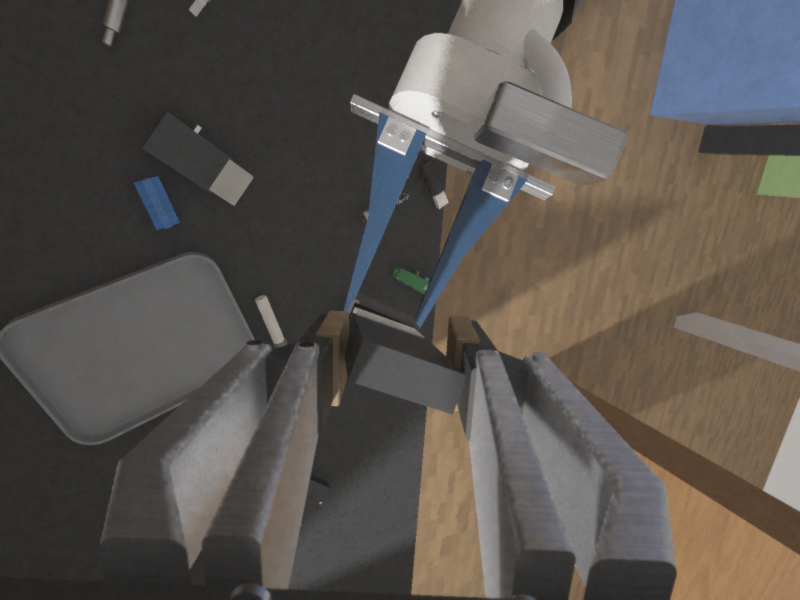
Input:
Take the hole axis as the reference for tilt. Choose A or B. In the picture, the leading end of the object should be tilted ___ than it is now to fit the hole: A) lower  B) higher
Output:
A
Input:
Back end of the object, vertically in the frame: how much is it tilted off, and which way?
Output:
3°, down
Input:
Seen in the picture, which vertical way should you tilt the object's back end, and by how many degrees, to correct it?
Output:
Up, 3°
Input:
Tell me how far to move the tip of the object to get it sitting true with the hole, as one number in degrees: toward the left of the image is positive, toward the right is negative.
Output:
-7°
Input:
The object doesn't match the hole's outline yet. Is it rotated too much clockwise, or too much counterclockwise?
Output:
It's rotated too much counterclockwise.
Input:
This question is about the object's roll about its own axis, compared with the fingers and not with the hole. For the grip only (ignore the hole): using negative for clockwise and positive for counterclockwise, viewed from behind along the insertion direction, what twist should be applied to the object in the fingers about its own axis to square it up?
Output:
19°
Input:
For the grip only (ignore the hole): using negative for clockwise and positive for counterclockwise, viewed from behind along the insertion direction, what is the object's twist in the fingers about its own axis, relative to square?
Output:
-19°
